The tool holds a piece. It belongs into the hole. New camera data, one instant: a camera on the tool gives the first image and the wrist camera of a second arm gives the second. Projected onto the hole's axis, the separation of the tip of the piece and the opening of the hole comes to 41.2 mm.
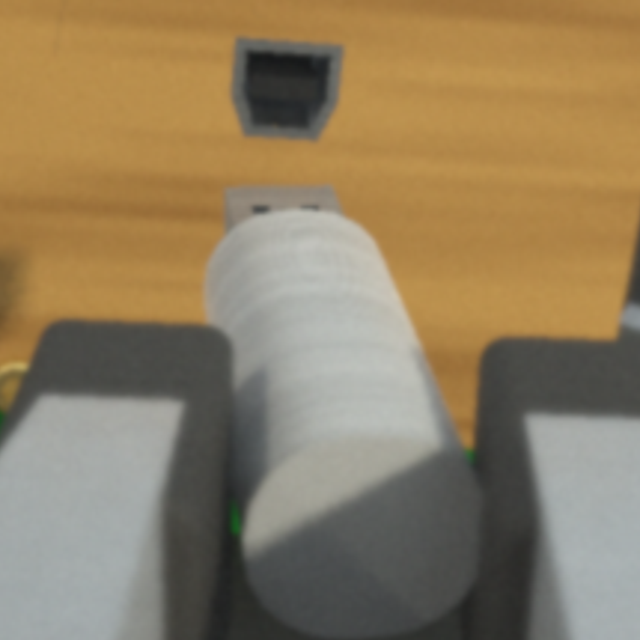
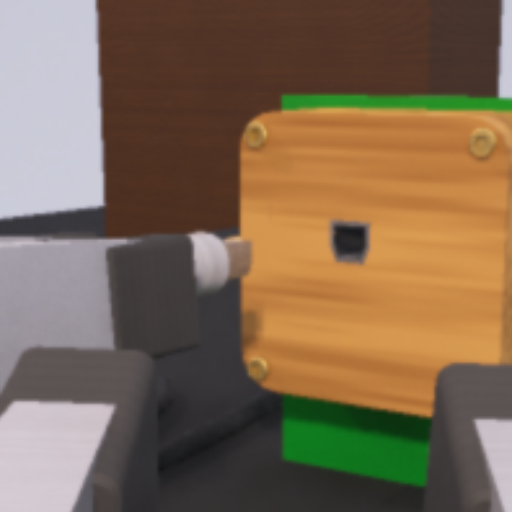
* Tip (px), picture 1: (277, 231)
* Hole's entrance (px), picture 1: (285, 90)
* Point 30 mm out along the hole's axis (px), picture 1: (313, 202)
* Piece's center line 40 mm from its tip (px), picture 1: (348, 477)
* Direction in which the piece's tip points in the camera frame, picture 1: [-0.12, -0.40, 0.91]
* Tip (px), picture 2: (236, 257)
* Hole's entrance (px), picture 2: (349, 242)
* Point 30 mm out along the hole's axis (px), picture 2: (281, 260)
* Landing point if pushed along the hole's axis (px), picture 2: (335, 233)
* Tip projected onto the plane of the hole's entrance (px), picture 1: (246, 69)

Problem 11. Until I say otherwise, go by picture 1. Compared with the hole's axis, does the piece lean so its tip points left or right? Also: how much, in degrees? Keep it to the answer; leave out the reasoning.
Left, 2°

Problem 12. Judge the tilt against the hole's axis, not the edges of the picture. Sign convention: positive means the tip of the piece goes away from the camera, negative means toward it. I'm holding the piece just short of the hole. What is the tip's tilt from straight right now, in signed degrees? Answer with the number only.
2

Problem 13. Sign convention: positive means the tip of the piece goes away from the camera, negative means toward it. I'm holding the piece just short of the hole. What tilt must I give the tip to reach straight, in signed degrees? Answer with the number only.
-2

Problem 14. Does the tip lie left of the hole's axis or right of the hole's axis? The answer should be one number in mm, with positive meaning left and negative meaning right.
3.2

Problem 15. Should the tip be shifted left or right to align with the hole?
Right

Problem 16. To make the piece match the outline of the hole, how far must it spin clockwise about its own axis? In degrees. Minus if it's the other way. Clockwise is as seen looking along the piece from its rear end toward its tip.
4

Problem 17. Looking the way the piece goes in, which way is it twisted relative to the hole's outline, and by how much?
Counterclockwise, 4°

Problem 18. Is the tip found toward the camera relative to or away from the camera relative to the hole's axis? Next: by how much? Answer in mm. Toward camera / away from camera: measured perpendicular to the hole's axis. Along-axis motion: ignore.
Toward, 2.9 mm

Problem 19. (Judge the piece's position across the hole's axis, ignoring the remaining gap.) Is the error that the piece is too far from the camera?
No
